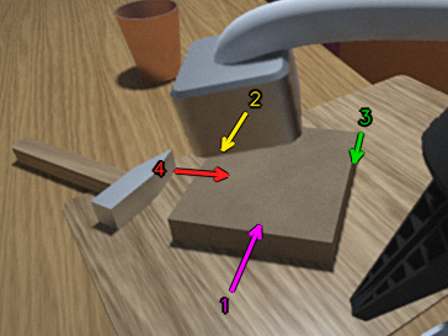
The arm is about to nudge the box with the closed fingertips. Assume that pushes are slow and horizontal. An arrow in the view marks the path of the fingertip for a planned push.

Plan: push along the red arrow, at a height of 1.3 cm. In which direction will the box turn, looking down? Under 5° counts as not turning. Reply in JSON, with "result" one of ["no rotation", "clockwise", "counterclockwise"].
{"result": "no rotation"}
